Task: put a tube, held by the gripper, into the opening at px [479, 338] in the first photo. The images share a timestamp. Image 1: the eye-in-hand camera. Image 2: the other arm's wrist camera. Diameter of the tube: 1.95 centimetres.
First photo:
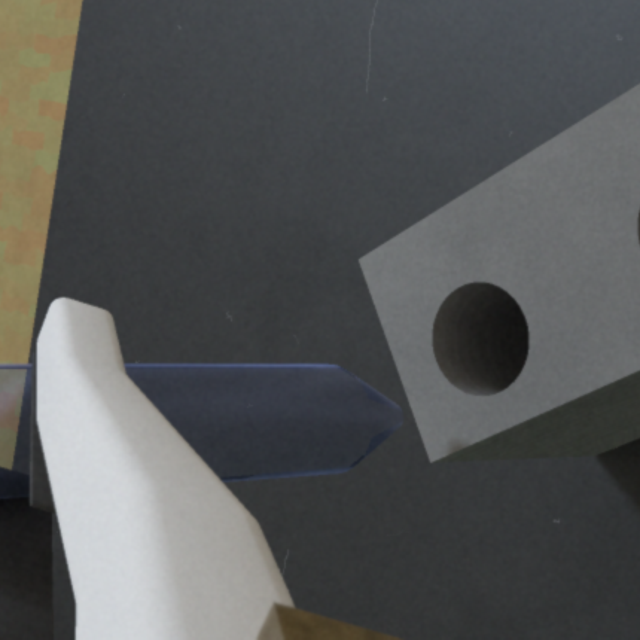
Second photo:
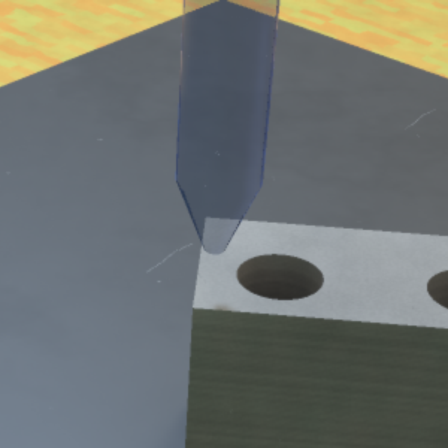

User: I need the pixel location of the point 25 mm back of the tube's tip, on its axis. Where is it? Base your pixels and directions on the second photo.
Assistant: (221, 147)
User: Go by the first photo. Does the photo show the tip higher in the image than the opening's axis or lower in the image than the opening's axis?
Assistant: lower
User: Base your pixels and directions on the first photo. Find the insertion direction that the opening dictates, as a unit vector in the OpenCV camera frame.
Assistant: [0.82, 0.10, 0.57]
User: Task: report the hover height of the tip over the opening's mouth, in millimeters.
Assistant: 11.2
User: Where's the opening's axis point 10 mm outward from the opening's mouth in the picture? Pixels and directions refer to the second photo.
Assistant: (284, 239)
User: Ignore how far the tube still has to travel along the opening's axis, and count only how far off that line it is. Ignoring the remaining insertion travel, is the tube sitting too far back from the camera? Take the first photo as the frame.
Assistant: Yes.
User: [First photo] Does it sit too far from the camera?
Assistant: Yes.
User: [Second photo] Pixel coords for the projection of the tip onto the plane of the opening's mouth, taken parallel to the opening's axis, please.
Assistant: (211, 291)
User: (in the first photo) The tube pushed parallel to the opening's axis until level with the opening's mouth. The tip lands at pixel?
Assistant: (431, 416)
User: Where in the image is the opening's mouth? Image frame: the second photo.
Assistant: (280, 276)
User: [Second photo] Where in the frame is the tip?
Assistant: (214, 249)
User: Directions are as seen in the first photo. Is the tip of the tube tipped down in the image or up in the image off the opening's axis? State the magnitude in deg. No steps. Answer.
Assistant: 1° up
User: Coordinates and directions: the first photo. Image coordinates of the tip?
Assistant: (393, 416)
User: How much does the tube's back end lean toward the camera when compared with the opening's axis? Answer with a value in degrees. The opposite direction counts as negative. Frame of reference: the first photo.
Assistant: +1
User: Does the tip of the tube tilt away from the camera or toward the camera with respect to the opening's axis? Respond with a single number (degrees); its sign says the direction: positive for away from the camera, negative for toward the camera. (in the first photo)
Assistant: +1
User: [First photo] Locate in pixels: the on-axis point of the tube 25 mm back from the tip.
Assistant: (300, 419)
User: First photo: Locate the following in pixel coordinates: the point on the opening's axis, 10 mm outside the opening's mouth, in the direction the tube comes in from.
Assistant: (444, 337)
